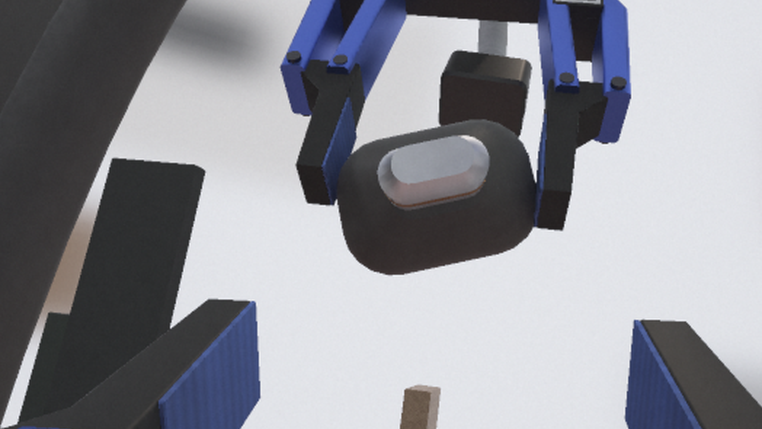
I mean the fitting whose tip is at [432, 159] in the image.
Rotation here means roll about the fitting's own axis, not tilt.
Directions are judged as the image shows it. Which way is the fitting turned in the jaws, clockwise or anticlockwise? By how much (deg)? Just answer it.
Anticlockwise, 19°

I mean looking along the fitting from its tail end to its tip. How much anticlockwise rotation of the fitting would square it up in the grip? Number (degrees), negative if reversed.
+19
